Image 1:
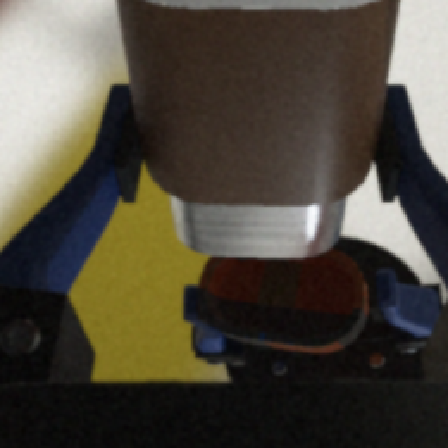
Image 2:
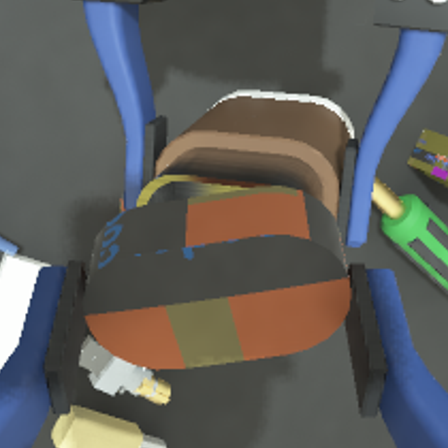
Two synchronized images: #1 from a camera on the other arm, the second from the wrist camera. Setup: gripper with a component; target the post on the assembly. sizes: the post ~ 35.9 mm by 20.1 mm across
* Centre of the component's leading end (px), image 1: [278, 292]
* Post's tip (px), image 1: [258, 217]
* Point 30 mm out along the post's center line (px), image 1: [258, 285]
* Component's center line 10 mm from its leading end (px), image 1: [286, 299]
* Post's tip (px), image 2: [221, 227]
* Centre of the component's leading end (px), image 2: [216, 256]
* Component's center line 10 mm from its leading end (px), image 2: [216, 297]
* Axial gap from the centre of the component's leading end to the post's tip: 25 mm
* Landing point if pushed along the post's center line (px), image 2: [246, 207]
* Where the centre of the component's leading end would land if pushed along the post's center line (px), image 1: [281, 236]
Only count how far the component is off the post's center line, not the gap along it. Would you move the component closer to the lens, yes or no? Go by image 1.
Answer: No
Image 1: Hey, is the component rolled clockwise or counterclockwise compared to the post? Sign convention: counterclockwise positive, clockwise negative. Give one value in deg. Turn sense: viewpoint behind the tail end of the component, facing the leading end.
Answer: 12
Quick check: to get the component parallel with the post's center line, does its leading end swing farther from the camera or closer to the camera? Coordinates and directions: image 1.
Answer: Farther
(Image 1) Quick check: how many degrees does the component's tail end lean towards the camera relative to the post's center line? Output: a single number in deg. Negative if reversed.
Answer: -17
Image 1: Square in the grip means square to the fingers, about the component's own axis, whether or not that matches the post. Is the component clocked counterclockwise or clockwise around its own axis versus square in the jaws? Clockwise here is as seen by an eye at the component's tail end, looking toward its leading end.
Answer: Counterclockwise
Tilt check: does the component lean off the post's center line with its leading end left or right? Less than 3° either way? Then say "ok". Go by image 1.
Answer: Left
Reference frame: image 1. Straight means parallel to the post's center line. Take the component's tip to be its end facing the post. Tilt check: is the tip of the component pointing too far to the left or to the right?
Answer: left
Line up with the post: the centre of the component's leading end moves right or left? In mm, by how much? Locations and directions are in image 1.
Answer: 5 mm left
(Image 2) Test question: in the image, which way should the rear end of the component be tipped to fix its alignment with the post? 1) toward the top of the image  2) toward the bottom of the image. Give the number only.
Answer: 1
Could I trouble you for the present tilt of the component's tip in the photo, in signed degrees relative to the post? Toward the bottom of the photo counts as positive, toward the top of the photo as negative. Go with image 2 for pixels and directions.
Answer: -17°
